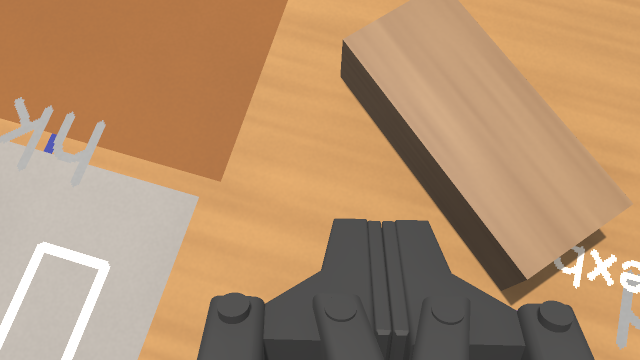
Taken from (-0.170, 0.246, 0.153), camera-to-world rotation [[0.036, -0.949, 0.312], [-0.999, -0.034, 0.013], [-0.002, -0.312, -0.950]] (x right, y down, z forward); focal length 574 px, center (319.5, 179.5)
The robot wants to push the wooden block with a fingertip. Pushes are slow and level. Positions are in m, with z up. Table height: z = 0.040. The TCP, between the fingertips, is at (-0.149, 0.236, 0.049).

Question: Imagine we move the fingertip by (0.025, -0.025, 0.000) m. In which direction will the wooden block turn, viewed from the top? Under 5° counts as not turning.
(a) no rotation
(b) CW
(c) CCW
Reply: c

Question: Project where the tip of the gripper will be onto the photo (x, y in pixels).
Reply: (506, 130)

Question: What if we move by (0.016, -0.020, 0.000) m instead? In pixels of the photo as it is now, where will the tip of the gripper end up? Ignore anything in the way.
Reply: (482, 171)

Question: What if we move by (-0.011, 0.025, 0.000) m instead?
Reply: (235, 308)
